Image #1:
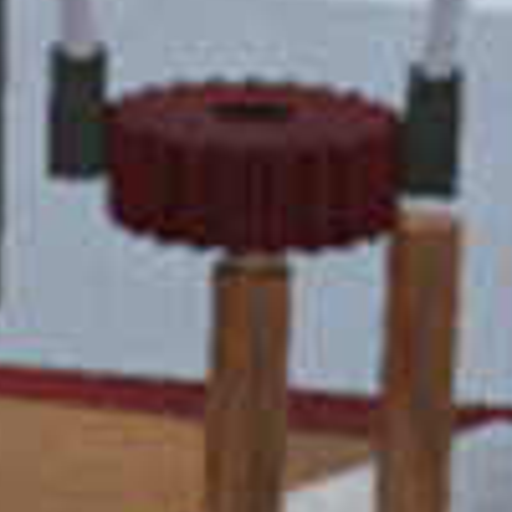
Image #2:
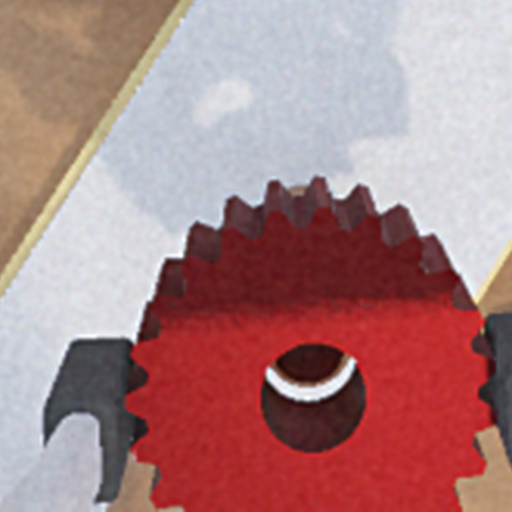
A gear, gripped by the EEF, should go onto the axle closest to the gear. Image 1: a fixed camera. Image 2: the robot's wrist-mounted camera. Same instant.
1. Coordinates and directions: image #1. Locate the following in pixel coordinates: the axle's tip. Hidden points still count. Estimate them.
x=252, y=259

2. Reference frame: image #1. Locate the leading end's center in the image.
x=253, y=217

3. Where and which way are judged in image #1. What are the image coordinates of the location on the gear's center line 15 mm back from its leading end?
x=254, y=123

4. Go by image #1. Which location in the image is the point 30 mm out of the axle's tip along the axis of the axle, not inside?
x=259, y=69

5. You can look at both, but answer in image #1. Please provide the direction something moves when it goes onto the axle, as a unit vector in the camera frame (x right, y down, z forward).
[-0.08, 0.93, 0.35]

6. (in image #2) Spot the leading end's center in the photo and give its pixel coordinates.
x=308, y=349

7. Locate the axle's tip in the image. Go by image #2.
x=308, y=345

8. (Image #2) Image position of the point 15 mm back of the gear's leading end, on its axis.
x=313, y=392

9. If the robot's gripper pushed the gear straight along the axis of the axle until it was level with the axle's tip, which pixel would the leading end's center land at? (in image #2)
x=307, y=328

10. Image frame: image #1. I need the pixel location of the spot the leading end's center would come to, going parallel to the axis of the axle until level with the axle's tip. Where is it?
x=252, y=262

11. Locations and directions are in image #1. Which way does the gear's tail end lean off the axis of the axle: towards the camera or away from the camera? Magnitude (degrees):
towards, 3 deg

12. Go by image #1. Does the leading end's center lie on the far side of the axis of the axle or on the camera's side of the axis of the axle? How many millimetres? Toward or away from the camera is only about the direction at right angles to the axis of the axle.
camera's side, 2 mm

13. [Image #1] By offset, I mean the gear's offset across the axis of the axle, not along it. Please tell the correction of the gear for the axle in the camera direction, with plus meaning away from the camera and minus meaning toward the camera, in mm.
+2 mm

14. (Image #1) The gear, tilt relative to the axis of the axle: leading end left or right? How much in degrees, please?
right, 1 deg

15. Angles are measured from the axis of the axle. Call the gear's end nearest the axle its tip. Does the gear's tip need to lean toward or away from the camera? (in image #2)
It needs to lean toward the camera.

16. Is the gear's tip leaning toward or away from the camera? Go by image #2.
It's leaning away from the camera.
